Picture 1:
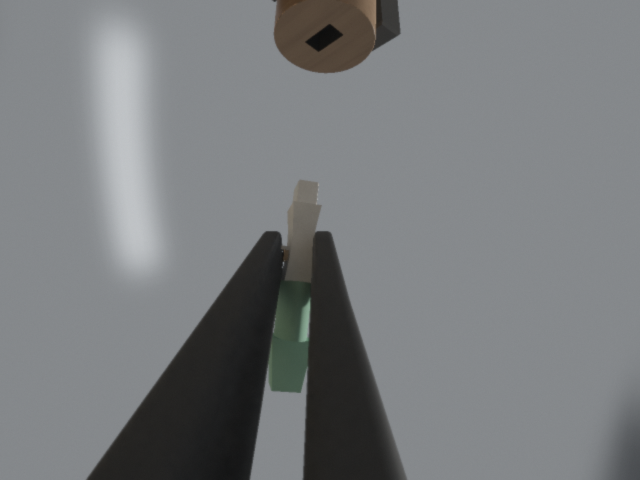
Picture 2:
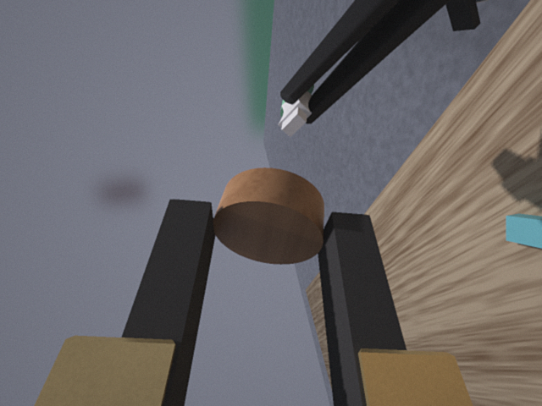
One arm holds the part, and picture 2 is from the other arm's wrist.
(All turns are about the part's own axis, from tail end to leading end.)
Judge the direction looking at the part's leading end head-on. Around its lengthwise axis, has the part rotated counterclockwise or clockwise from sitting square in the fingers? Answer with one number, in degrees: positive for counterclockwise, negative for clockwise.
11
